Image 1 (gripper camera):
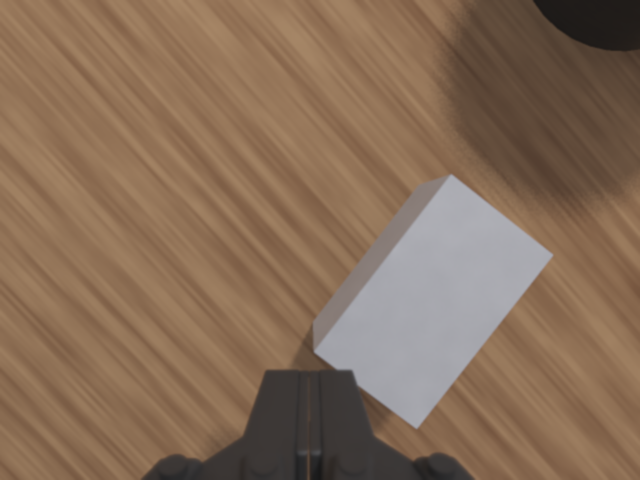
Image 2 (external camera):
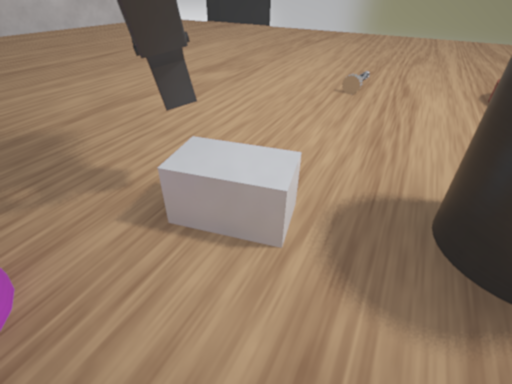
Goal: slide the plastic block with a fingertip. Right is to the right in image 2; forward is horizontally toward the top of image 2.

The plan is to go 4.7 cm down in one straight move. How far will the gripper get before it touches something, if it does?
About 2.3 cm
